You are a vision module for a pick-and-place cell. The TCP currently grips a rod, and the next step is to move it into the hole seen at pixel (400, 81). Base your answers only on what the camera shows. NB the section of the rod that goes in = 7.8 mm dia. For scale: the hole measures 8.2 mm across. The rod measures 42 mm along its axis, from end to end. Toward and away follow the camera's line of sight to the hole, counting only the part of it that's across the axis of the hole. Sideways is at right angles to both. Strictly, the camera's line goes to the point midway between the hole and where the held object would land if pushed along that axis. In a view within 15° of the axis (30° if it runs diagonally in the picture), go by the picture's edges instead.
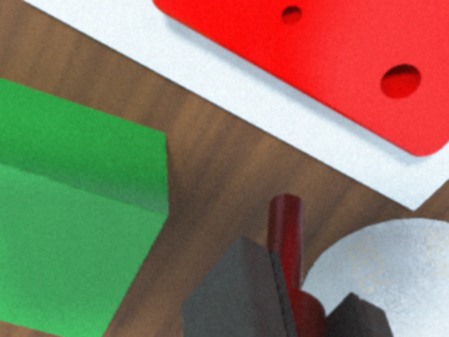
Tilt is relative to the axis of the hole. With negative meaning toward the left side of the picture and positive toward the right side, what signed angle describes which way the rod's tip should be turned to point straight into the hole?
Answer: -11°
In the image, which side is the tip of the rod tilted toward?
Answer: Right
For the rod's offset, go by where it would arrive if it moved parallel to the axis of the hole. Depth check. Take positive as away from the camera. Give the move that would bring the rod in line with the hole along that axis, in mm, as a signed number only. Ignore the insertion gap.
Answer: -19.6
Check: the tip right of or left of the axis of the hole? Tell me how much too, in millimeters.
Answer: Left, 29.6 mm
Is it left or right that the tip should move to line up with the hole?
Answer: Right
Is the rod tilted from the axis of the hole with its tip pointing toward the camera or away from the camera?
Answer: Toward
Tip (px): [286, 204]
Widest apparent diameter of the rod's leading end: 30 px
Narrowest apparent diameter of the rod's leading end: 21 px
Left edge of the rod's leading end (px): [272, 206]
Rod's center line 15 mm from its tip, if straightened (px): [296, 249]
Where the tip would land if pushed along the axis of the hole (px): [285, 196]
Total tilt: 12°
